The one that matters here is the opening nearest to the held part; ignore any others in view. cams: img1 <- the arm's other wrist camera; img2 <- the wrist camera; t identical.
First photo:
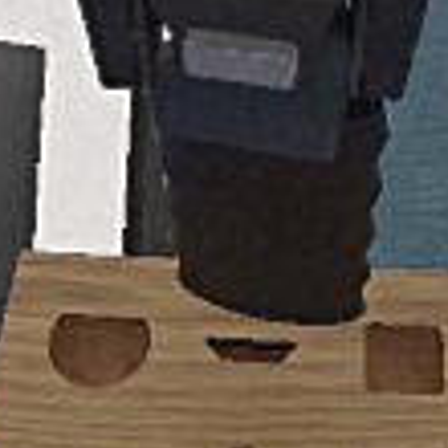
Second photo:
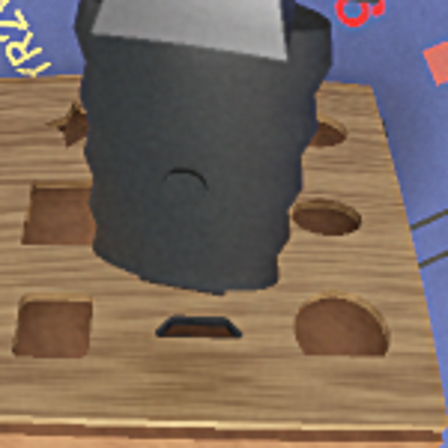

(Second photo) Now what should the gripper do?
Swing the held part's rear end 2° closer to the camera, pivoting on its tip. Twist it 11° counterclockwise, as seen from its rear end. Shift the held part 3.2 mm right. Then guide it straight in.
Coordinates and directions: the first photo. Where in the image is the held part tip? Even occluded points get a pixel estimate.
(270, 308)
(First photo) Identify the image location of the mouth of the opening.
(250, 350)
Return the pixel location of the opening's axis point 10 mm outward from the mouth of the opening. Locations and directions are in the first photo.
(250, 320)
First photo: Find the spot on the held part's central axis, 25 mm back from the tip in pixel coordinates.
(268, 218)
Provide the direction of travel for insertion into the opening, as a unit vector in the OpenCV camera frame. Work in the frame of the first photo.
[0.03, 0.59, 0.81]
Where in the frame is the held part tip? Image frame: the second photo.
(183, 281)
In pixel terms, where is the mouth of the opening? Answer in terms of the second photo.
(199, 326)
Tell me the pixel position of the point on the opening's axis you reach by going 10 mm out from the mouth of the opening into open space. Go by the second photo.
(201, 295)
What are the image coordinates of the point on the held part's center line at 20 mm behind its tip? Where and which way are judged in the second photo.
(189, 196)
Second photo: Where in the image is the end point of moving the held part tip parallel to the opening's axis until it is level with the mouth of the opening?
(181, 326)
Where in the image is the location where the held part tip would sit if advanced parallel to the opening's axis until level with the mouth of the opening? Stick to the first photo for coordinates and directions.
(268, 351)
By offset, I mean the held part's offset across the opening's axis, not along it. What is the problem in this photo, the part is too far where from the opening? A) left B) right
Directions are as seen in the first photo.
B
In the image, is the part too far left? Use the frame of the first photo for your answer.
No
